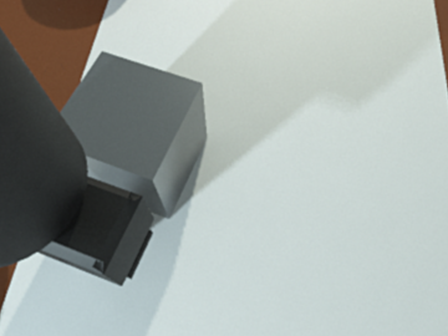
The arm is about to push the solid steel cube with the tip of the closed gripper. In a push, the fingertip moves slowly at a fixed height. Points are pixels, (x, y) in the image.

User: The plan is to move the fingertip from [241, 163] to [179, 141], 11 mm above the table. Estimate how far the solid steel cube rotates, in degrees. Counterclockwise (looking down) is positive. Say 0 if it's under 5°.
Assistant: 20
